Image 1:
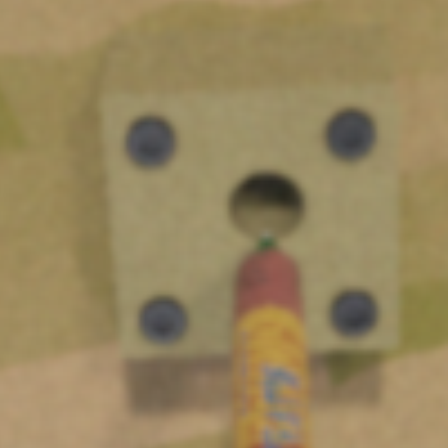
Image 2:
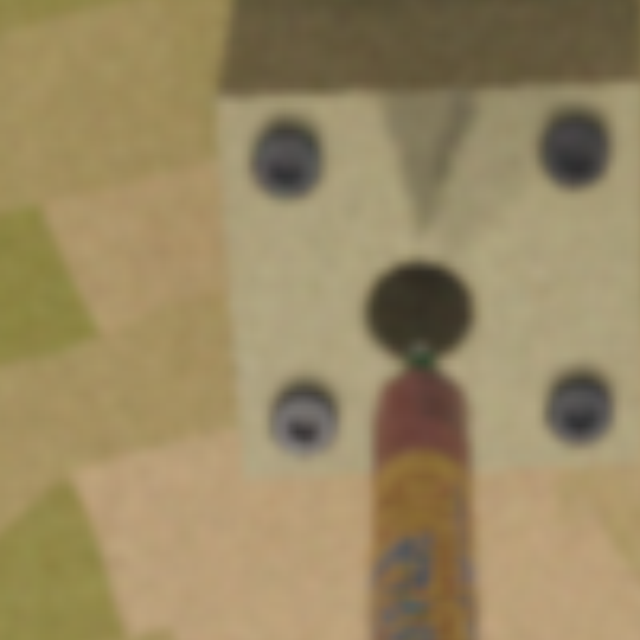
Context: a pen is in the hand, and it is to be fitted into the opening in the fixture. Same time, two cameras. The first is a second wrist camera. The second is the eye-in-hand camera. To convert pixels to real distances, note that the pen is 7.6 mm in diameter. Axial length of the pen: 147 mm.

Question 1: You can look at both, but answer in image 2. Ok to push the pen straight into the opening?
Yes. It's lined up and straight, so slide it straight in.
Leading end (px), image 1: [266, 235]
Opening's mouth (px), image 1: [266, 208]
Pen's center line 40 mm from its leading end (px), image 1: [271, 403]
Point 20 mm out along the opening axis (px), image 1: [268, 281]
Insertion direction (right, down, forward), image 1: [-0.02, -0.47, 0.88]
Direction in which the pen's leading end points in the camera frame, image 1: [-0.02, -0.47, 0.88]
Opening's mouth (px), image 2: [419, 312]
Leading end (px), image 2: [421, 347]
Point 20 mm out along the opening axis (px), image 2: [420, 417]
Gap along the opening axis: 7.3 mm
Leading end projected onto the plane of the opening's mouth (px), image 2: [420, 310]
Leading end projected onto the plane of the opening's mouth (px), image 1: [266, 209]
